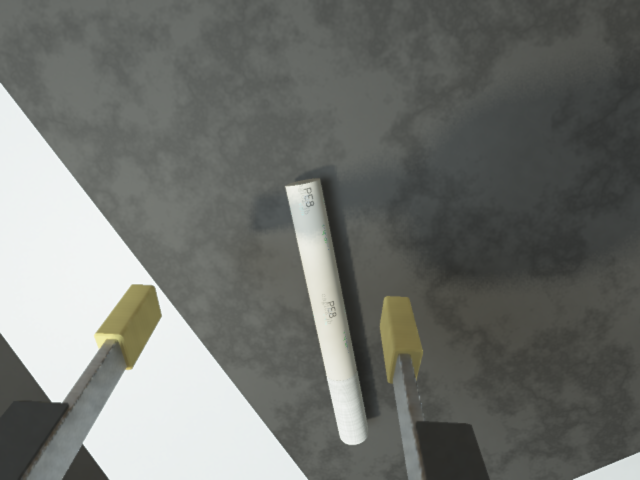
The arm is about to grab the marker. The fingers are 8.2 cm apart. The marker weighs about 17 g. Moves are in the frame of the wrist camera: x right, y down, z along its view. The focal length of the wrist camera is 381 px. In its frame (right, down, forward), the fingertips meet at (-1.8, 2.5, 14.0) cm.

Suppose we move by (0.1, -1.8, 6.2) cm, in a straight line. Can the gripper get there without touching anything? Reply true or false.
false
